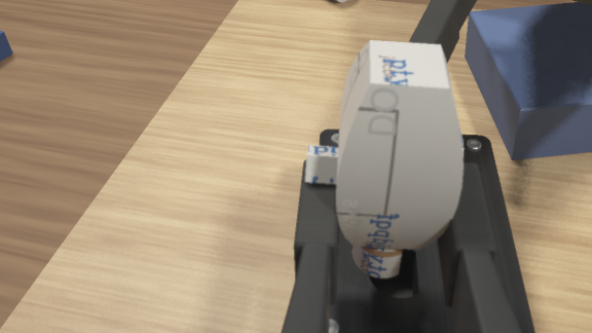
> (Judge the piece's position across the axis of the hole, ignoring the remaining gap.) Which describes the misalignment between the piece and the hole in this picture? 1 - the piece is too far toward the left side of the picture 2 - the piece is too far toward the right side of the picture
1
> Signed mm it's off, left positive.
4.4 mm
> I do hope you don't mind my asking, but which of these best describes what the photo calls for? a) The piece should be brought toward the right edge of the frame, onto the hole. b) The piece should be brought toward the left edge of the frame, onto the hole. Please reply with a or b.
a
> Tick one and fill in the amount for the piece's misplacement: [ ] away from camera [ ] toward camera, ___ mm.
Toward camera, 4.1 mm
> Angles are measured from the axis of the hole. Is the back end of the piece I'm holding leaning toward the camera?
No.
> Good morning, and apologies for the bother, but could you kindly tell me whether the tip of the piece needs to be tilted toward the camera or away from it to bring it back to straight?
Away
